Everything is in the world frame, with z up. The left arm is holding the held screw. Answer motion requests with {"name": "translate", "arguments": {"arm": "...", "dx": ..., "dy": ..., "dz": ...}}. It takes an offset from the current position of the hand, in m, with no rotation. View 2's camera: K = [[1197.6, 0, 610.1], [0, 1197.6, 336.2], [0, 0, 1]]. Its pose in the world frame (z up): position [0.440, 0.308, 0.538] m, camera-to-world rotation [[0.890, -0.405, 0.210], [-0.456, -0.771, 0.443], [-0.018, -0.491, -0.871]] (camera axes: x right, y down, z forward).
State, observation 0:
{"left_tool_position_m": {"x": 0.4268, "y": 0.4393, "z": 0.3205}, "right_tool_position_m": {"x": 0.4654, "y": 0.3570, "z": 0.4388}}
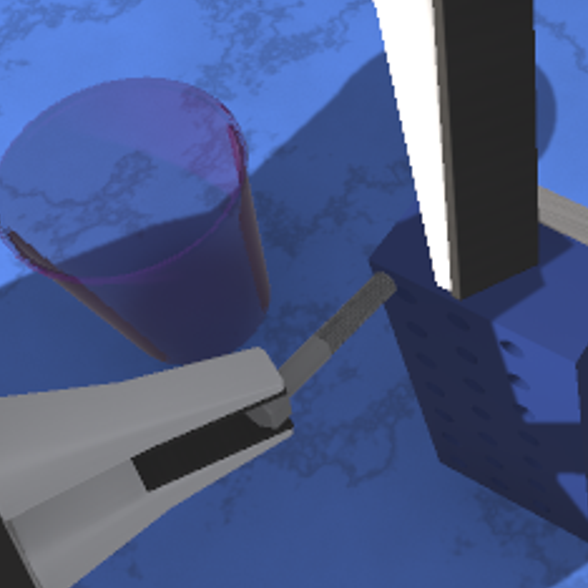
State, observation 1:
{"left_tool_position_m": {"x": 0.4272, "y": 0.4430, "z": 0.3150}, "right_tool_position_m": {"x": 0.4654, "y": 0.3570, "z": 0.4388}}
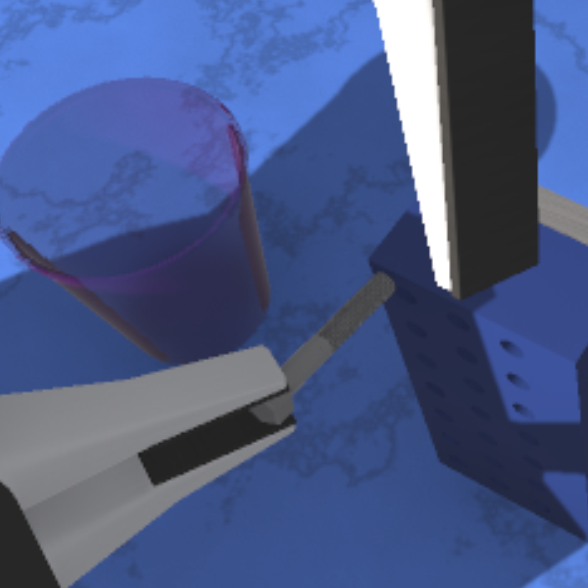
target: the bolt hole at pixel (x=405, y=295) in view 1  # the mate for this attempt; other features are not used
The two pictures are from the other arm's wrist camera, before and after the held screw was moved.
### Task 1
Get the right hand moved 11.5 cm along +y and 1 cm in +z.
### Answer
{"name": "translate", "arguments": {"arm": "right", "dx": 0.0000, "dy": 0.1150, "dz": 0.0100}}
